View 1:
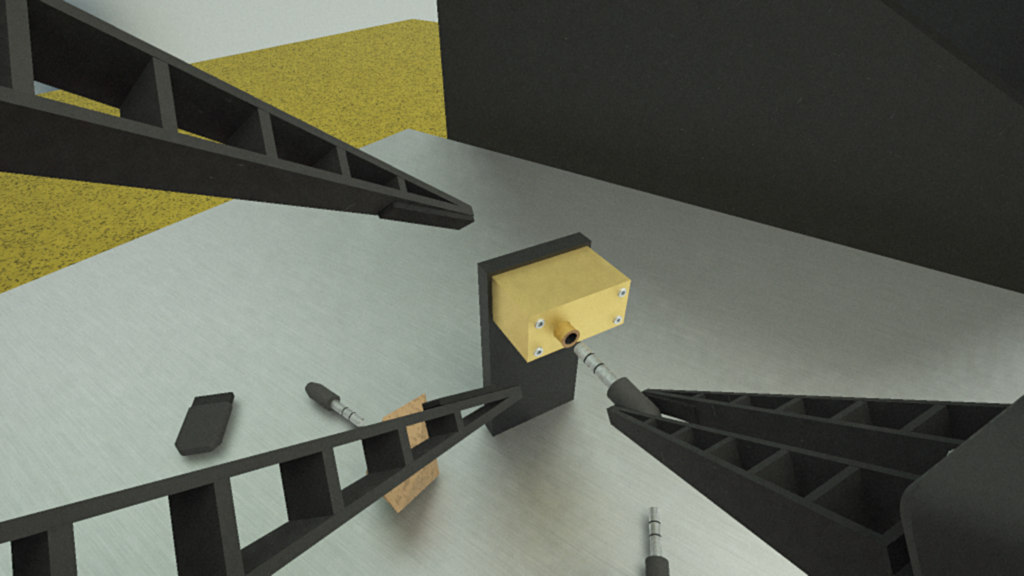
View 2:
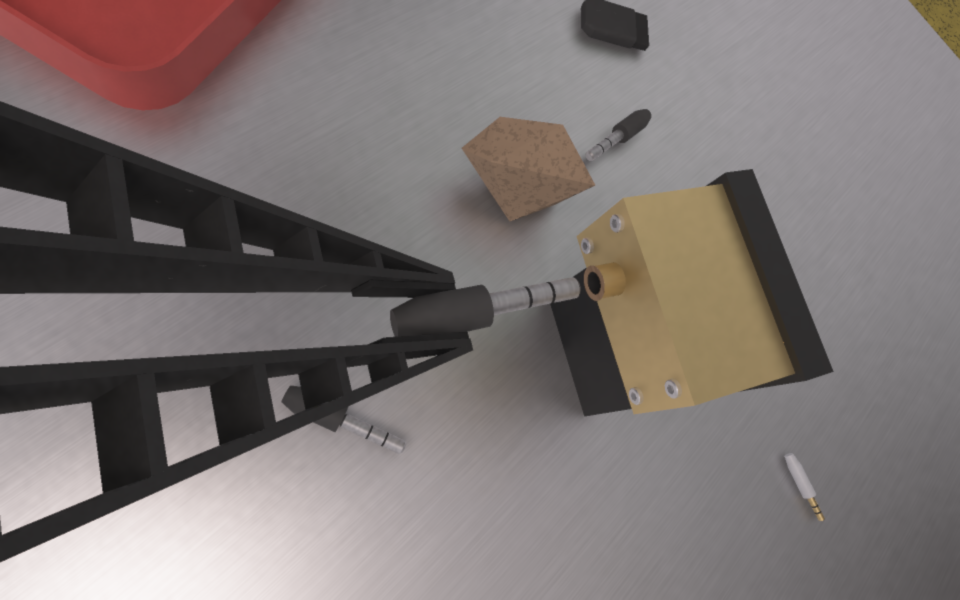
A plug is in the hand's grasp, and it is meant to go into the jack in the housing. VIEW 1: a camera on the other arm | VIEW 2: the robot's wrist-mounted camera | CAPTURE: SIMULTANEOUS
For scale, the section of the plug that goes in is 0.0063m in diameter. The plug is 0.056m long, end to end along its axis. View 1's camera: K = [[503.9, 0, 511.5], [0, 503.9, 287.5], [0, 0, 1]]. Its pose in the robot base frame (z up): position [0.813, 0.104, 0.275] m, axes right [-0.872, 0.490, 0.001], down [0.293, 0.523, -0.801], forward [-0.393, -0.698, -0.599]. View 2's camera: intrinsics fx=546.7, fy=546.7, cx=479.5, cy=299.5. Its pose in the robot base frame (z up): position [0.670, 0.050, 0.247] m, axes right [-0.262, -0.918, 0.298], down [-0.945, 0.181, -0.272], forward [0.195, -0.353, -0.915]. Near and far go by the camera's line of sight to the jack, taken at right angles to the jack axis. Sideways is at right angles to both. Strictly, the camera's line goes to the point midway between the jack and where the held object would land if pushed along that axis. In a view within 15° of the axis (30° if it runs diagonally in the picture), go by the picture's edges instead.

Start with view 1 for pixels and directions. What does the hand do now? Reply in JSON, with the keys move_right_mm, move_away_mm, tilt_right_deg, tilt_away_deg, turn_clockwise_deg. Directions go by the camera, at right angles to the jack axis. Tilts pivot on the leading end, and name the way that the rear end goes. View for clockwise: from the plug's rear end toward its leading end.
{"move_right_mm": 0.2, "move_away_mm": -0.3, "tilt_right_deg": 0, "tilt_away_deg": 0, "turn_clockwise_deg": 0}

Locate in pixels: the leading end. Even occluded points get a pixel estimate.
[578, 346]

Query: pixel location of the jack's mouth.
[570, 338]

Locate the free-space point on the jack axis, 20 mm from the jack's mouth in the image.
[595, 364]

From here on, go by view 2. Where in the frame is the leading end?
[576, 287]

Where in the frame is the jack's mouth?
[594, 283]

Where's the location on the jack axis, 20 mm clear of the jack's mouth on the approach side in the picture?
[535, 294]

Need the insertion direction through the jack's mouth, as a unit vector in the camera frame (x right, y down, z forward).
[0.92, -0.18, 0.35]

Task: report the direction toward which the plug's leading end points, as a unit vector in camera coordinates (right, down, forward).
[0.92, -0.18, 0.35]

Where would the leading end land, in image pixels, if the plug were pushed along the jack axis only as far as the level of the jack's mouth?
[593, 283]

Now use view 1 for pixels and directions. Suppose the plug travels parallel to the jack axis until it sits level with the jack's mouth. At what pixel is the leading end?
[570, 339]

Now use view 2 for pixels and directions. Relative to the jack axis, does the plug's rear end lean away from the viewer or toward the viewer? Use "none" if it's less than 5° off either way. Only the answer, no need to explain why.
none

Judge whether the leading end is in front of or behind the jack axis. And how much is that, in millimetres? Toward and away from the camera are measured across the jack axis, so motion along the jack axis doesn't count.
Behind, 0.3 mm

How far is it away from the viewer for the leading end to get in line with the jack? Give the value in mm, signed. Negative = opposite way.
-0.3
